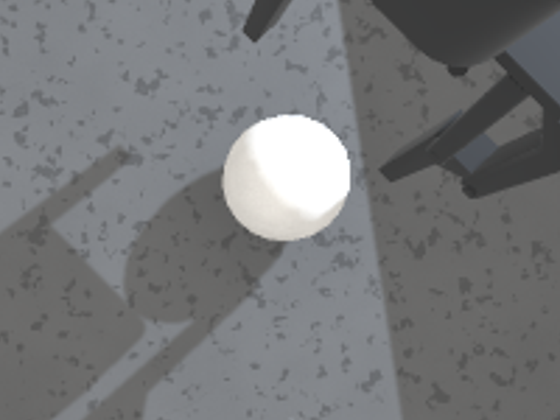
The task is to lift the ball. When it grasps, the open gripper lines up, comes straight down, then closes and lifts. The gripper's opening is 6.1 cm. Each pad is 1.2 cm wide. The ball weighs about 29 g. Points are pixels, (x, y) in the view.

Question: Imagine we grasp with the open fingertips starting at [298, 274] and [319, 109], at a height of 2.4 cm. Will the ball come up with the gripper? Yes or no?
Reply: Yes
